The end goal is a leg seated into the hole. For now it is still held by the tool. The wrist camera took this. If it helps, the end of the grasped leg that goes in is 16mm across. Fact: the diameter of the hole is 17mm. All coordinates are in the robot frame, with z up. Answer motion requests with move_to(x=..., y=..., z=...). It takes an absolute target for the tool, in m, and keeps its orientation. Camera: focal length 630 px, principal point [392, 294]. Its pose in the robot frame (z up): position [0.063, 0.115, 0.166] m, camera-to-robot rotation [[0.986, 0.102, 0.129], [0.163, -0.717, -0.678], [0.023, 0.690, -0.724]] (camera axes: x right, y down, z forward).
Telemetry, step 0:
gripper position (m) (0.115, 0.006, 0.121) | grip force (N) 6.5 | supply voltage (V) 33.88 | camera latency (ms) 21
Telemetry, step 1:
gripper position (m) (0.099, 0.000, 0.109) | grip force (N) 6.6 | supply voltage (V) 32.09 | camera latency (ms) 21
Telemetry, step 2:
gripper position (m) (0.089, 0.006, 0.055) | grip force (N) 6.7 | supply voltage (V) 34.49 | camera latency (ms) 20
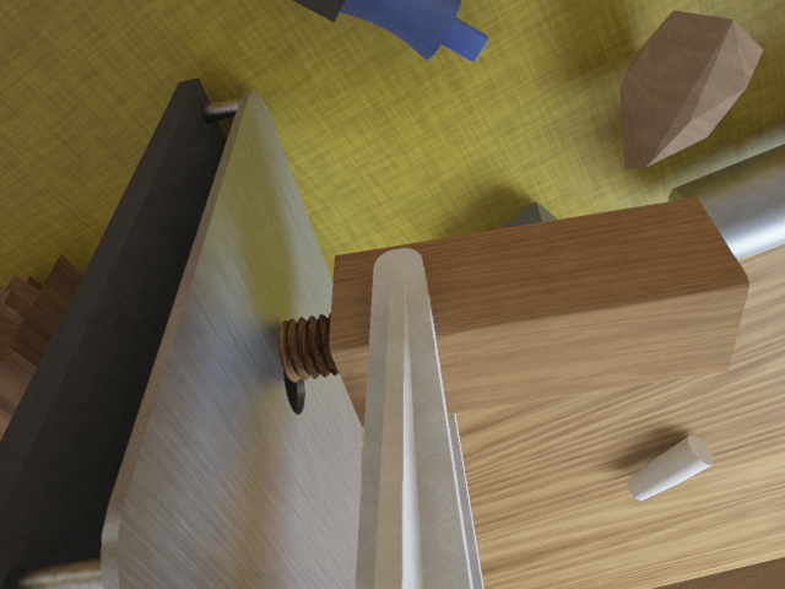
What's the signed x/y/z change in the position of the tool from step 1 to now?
(-0.010, 0.006, -0.054)
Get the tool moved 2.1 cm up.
move_to(x=0.089, y=0.006, z=0.076)
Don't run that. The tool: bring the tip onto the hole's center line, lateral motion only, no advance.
move_to(x=0.091, y=0.000, z=0.059)
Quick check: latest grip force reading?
6.7 N
